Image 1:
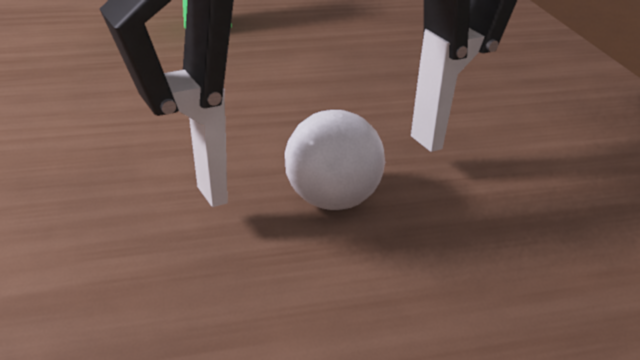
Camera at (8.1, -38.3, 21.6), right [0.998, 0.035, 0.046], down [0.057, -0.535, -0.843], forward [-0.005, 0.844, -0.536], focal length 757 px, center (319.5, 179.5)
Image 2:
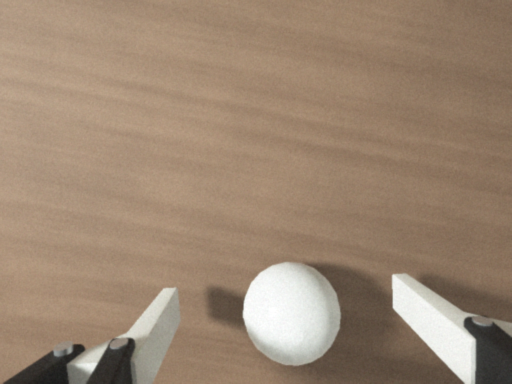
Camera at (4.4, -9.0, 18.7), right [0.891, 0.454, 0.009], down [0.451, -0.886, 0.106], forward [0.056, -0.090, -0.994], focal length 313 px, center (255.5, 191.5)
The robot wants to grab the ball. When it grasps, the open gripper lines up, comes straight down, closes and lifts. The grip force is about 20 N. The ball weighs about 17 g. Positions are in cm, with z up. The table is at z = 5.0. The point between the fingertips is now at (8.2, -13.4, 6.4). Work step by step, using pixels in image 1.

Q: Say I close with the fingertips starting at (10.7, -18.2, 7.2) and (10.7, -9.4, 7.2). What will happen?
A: Open fingertips: (400, 226) and (389, 105)
Their height above the table: 2.2 cm
Way in: clear.
The fingers overlap it by 0.9 cm from their tips.
They only catch its edge, so the first finger pushes it aside.
Answer: A finger catches its edge, and pushes it aside.
